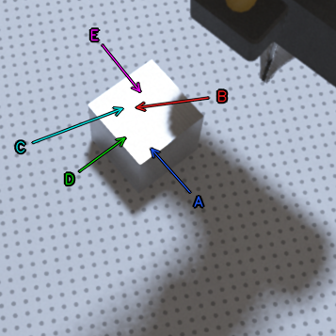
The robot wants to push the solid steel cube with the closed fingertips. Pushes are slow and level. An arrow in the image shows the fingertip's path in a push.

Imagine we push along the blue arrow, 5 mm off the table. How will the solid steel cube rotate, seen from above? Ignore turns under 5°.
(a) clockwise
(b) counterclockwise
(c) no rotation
c
